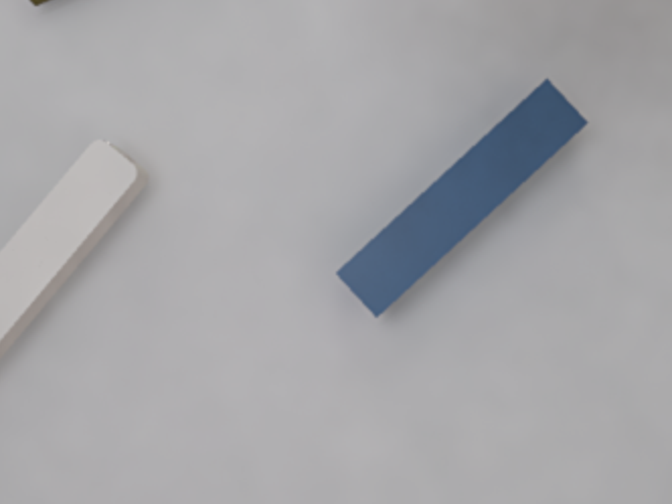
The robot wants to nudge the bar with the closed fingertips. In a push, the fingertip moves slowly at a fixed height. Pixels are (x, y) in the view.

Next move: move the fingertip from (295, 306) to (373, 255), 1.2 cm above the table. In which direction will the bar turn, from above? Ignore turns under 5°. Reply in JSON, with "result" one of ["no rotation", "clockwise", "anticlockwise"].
{"result": "no rotation"}
